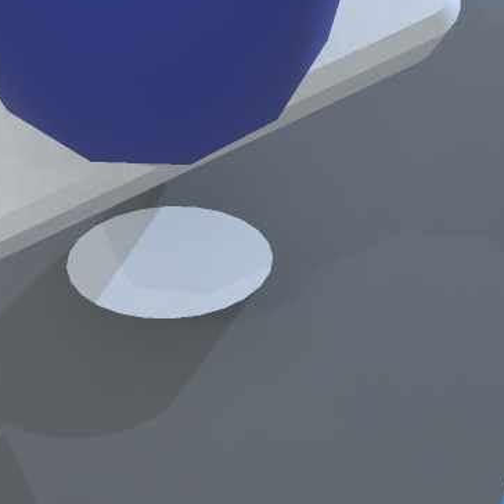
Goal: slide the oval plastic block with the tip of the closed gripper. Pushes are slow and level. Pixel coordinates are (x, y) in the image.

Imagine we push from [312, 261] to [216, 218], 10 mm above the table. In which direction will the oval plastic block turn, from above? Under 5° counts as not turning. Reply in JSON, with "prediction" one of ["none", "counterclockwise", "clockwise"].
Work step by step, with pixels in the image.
In the image, it goes mostly left.
The center of mass is at [171, 263].
The push's line passes above the center of mass.
Pushing left, above the center of mass, turns it counterclockwise.
Answer: {"prediction": "counterclockwise"}
